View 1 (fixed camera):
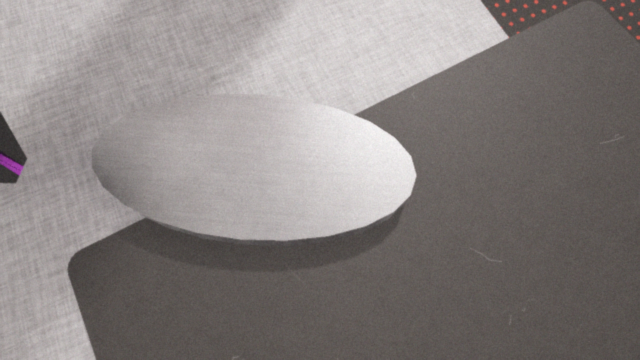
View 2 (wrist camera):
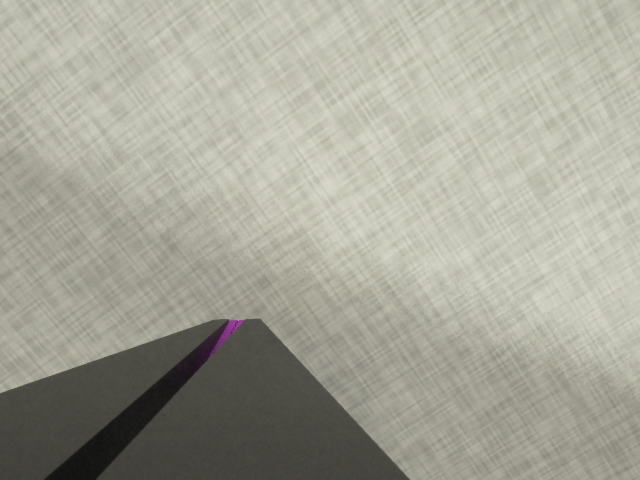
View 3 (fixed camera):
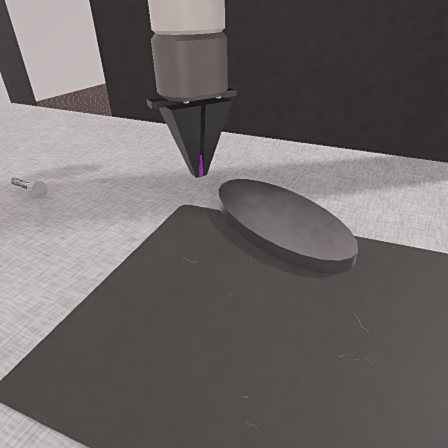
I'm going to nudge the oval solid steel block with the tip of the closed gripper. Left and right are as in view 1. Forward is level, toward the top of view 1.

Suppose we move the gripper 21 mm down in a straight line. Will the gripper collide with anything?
Yes.
